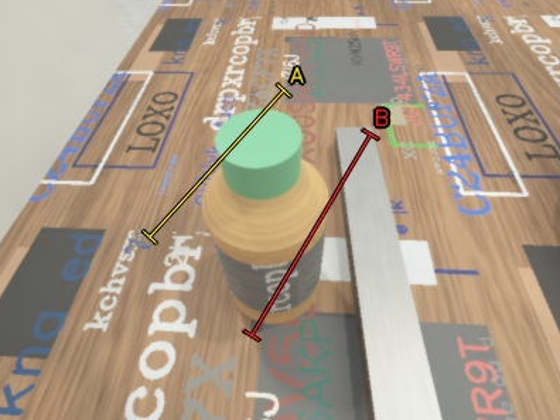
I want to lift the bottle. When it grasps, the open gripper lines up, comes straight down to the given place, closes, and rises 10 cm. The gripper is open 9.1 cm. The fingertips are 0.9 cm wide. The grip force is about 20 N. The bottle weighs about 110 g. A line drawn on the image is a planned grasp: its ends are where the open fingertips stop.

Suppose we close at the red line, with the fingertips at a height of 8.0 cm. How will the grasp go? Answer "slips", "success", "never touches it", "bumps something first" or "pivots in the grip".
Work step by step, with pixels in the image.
Open fingertips: (251, 335) and (370, 134)
Way in: clear.
Between the pads: nothing. They close 0.3 cm to the side of it.
Answer: never touches it
